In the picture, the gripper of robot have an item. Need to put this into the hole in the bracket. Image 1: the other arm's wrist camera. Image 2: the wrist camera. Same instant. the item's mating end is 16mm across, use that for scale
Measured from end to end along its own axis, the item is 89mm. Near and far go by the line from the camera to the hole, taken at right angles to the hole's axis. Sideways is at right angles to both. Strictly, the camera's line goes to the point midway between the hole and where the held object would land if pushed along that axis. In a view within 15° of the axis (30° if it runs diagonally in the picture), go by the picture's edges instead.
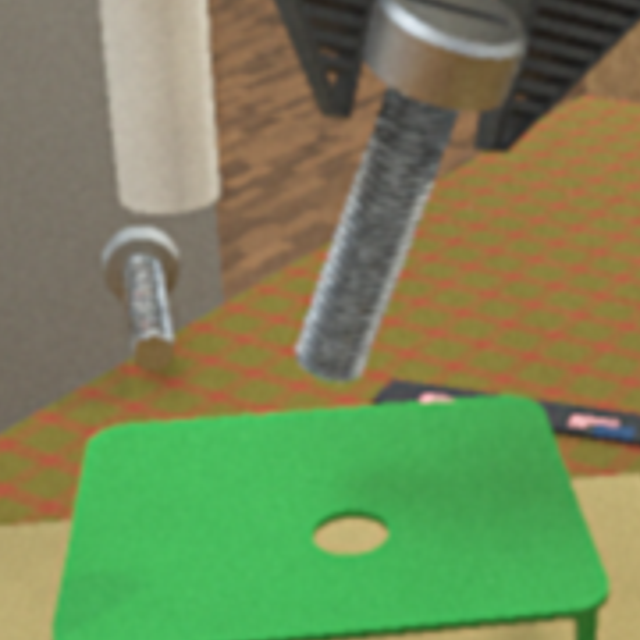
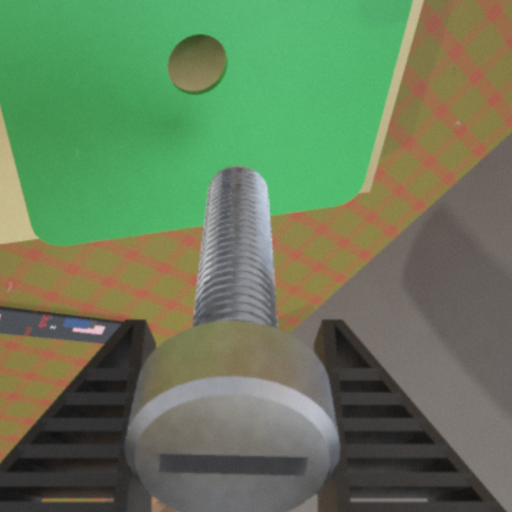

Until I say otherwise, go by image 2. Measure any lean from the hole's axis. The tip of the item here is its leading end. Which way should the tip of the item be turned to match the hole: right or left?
Left
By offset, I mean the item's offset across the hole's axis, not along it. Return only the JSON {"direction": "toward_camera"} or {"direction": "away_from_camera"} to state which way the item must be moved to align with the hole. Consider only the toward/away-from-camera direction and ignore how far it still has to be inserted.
{"direction": "toward_camera"}
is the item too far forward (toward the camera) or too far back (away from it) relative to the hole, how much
too far back, 17.2 mm
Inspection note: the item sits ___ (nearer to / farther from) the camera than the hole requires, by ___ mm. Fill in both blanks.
Farther from, 17.2 mm
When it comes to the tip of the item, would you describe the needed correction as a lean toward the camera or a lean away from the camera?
Toward
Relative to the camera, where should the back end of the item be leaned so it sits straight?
Away from the camera
